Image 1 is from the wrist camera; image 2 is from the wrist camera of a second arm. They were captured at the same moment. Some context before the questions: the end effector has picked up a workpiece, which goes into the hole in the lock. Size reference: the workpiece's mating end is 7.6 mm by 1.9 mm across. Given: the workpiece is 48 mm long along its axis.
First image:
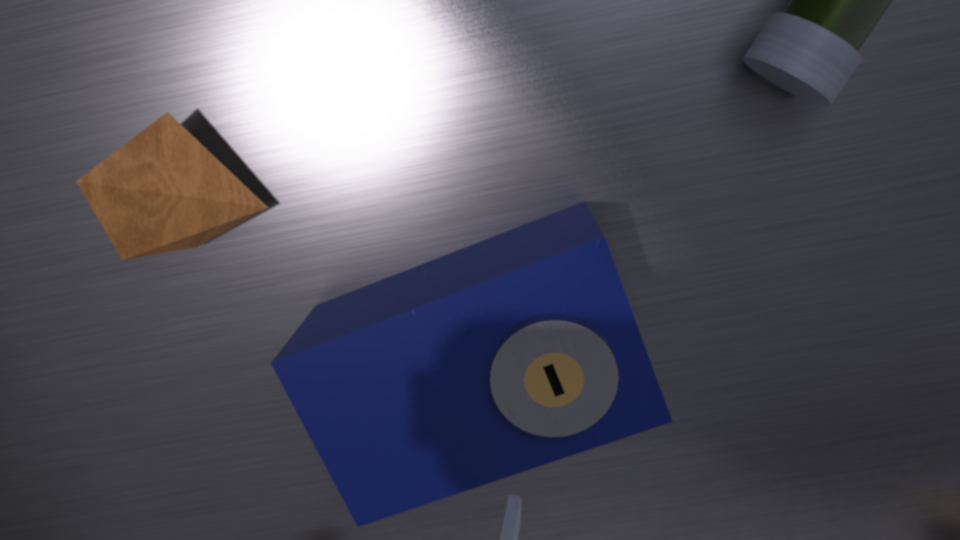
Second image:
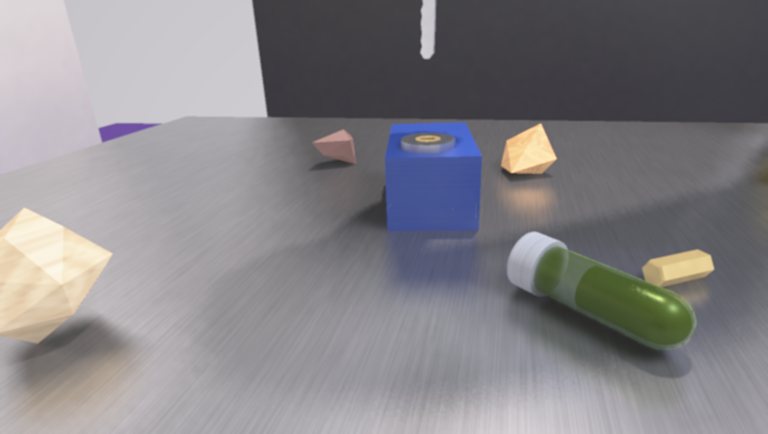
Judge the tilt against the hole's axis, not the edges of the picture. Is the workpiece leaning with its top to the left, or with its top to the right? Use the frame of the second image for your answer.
Top to the right
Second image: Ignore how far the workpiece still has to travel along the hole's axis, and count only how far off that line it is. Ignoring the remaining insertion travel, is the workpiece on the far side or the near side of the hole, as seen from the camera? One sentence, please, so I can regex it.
It is on the far side.
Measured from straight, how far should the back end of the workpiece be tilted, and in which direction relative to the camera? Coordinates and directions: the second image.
7°, toward the camera
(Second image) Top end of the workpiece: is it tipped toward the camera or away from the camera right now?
away
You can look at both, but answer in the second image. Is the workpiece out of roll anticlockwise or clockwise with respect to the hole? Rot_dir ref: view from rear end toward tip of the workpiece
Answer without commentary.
Clockwise
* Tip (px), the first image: (515, 503)
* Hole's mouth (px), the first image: (554, 380)
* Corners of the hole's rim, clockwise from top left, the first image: (542, 366), (552, 363), (565, 393), (555, 396)
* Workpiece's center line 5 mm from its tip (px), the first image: (512, 522)
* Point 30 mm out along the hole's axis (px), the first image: (564, 450)
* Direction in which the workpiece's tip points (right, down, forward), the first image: [0.15, -0.29, 0.94]
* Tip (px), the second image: (426, 58)
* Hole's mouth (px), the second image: (427, 138)
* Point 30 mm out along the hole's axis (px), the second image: (427, 81)
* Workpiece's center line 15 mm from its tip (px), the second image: (427, 28)
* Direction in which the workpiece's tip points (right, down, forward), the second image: [-0.01, 0.96, 0.28]
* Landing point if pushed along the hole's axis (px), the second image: (426, 134)
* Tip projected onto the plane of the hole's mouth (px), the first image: (513, 396)
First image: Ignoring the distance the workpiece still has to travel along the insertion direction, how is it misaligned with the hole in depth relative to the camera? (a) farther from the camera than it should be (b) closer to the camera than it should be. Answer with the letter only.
a
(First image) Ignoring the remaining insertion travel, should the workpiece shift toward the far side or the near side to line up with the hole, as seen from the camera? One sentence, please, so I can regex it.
It should shift toward the near side.
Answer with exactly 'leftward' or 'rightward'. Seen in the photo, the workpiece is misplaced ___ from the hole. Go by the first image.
leftward
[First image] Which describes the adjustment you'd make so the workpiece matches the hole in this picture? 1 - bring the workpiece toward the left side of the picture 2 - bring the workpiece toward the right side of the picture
2
